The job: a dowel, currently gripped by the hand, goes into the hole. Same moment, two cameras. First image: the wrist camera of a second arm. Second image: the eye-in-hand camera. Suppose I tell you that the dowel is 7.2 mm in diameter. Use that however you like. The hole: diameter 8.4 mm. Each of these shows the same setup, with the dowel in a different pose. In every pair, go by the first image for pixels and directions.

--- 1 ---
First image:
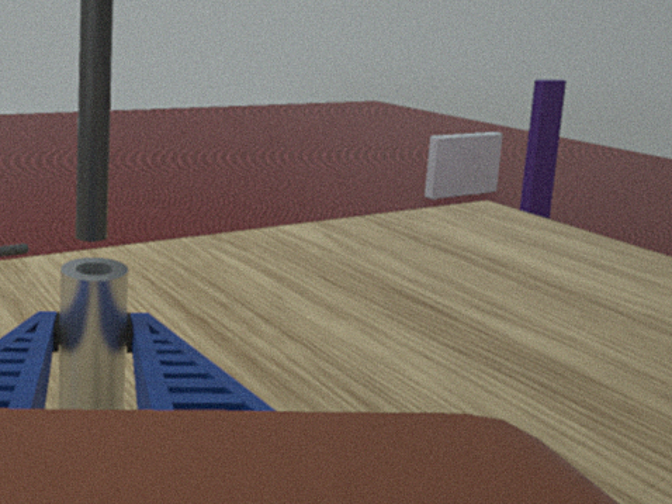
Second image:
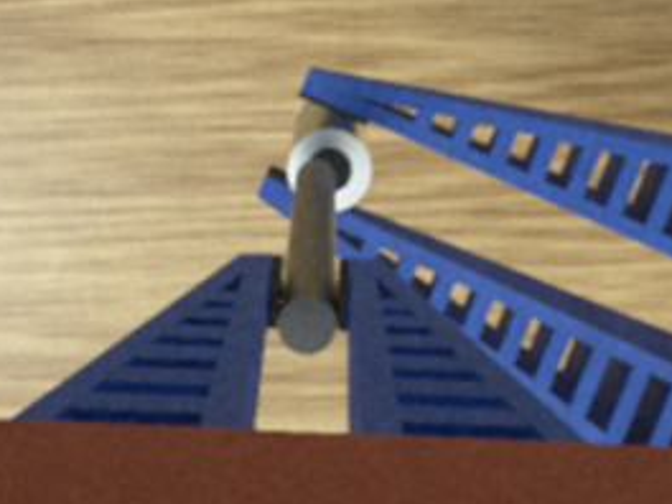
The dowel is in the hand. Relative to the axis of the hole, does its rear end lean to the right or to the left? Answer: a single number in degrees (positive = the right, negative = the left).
0

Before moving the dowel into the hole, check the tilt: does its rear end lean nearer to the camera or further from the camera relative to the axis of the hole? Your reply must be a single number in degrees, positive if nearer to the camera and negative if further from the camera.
0

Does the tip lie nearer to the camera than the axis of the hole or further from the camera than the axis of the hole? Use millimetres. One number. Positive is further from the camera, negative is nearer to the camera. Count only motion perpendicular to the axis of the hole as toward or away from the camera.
2.3

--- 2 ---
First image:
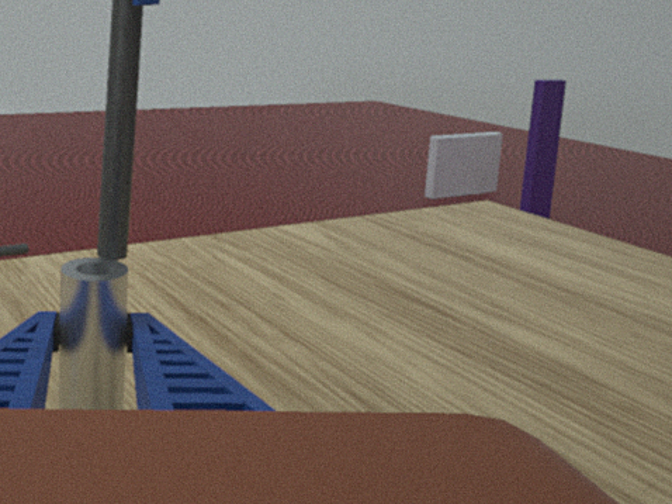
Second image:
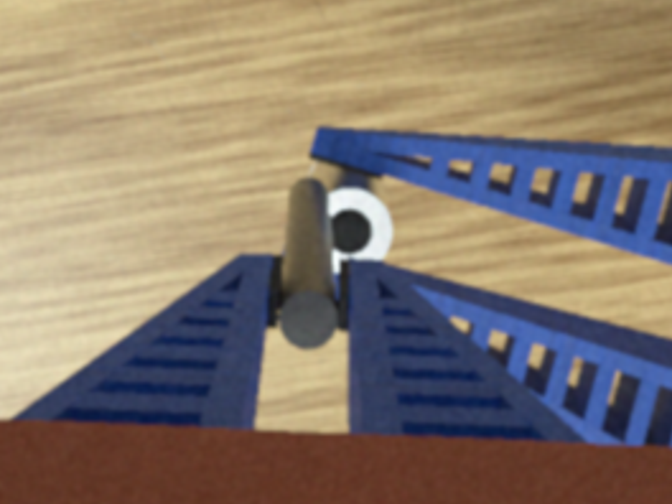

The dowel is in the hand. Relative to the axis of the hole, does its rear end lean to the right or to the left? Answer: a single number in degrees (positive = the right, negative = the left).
2

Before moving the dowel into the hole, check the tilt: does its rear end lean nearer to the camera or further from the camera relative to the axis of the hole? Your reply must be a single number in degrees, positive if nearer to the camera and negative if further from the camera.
0

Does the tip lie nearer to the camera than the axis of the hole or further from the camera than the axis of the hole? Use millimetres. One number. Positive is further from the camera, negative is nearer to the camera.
8.6

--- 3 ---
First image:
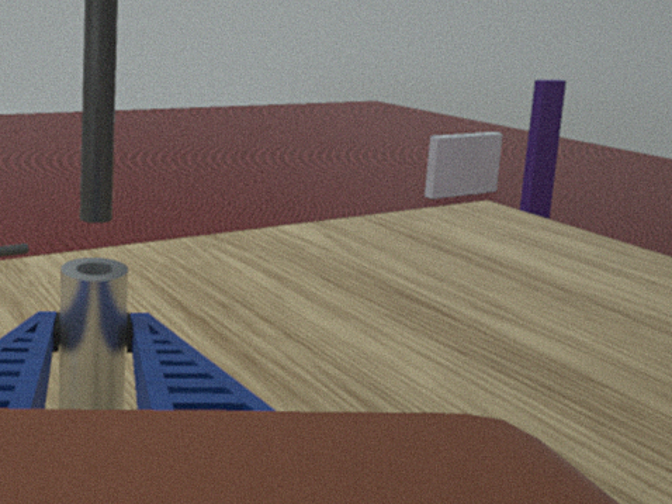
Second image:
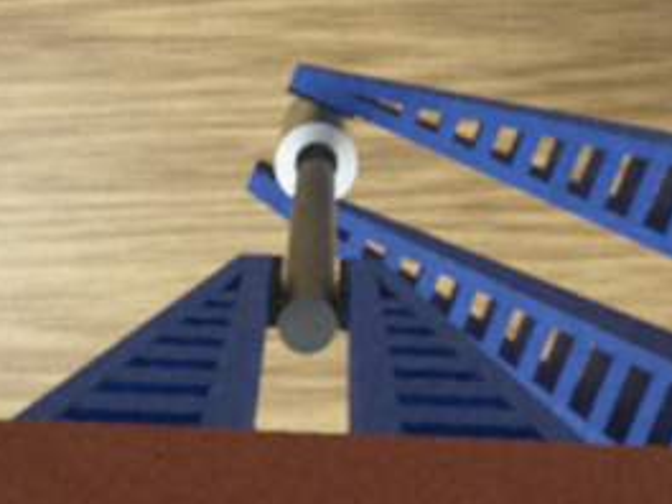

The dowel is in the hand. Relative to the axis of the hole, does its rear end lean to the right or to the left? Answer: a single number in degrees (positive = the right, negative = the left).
0

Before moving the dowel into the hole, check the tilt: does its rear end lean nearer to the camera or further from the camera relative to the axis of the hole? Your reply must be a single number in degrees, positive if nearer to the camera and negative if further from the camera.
0

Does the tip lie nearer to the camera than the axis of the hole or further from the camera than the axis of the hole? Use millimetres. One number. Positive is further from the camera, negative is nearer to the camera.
0.0
